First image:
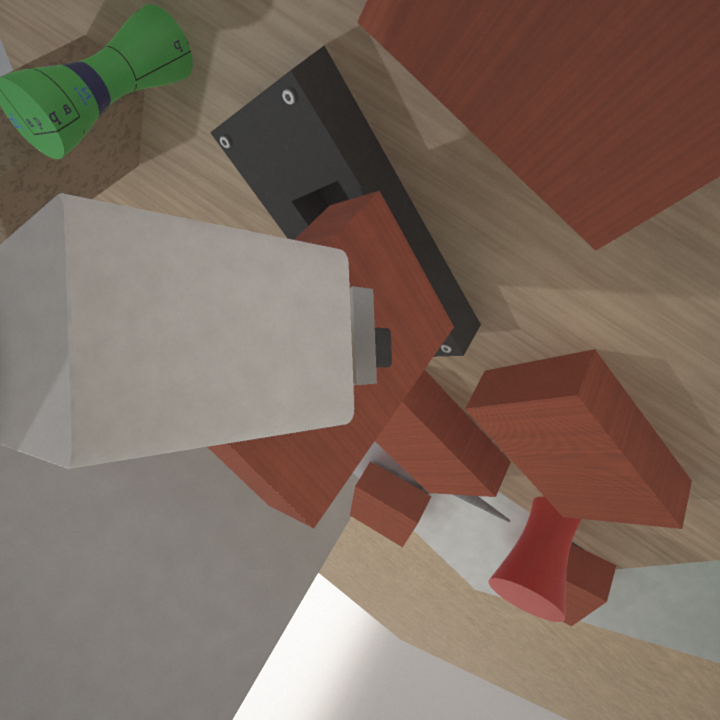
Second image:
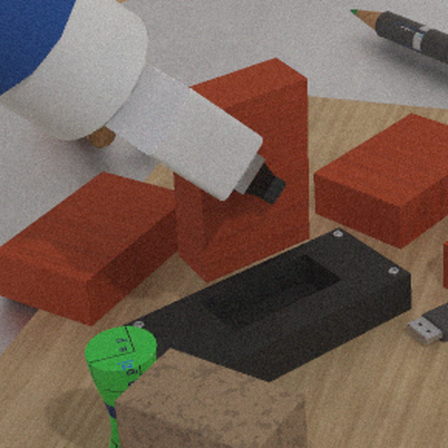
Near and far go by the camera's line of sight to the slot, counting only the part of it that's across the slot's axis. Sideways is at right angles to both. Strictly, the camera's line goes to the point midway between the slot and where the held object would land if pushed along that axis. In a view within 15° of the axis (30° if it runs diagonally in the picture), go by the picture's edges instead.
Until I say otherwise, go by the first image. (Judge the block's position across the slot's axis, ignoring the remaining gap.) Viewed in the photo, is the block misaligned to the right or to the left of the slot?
Right
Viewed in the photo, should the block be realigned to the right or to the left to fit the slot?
Left
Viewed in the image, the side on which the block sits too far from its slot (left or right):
Right
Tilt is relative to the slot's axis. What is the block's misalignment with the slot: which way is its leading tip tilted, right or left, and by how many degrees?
Right, 2 degrees
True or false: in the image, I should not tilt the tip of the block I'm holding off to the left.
False
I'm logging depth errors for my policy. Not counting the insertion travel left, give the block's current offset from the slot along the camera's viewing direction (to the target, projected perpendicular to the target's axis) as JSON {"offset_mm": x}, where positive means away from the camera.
{"offset_mm": -20.2}
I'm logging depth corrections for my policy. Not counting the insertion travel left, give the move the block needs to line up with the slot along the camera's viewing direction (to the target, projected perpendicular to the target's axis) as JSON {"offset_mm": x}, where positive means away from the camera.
{"offset_mm": 20.2}
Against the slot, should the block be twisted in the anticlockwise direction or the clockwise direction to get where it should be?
anticlockwise
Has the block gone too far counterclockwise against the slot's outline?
No
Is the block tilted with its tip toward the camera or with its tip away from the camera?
It's tilted 3° with its tip toward the camera.
